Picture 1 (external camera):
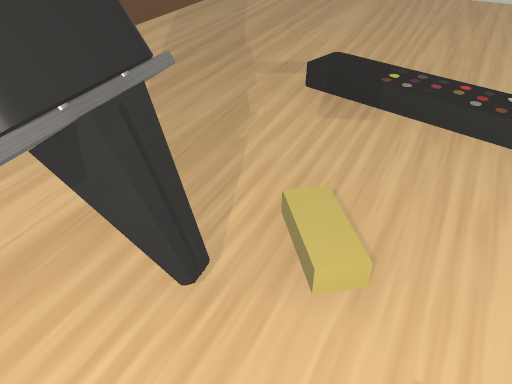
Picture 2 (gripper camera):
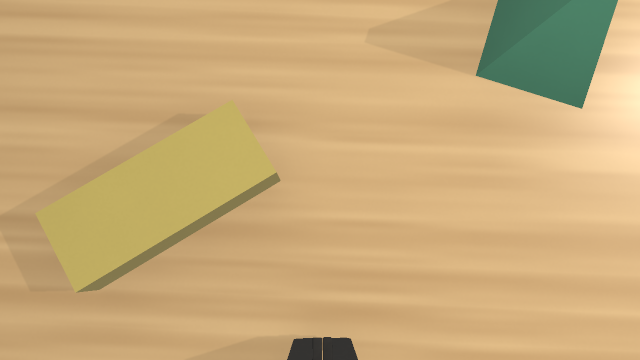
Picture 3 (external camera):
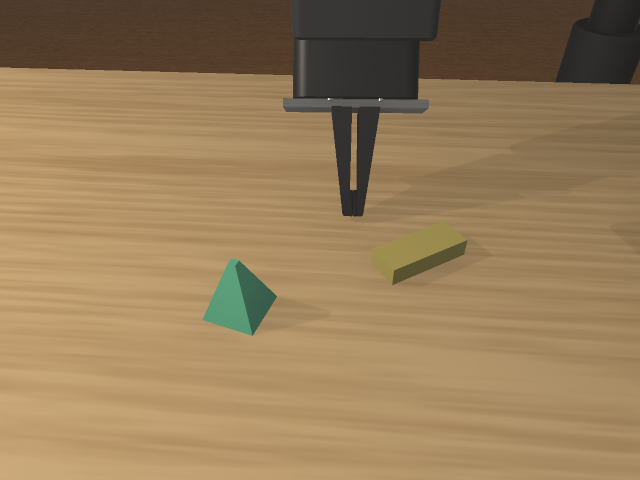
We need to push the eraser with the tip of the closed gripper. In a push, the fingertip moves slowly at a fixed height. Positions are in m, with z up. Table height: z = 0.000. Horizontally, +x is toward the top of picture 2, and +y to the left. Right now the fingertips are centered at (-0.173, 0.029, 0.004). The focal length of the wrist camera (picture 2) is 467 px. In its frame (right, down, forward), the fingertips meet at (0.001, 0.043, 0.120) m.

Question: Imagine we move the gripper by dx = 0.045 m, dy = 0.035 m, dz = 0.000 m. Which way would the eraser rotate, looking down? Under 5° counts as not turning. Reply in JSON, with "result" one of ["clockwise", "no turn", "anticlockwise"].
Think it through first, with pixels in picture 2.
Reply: The push goes from (322, 345) to (195, 174).
In picture 2, it goes mostly up.
The center of mass is at (164, 196).
The push's line passes right of the center of mass.
Pushing up, right of the center of mass, turns it counterclockwise.
Answer: {"result": "anticlockwise"}

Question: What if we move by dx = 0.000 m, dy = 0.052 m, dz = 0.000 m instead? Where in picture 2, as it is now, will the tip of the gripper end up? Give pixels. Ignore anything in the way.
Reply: (120, 345)

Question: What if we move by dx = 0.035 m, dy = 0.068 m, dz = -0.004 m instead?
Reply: (79, 211)
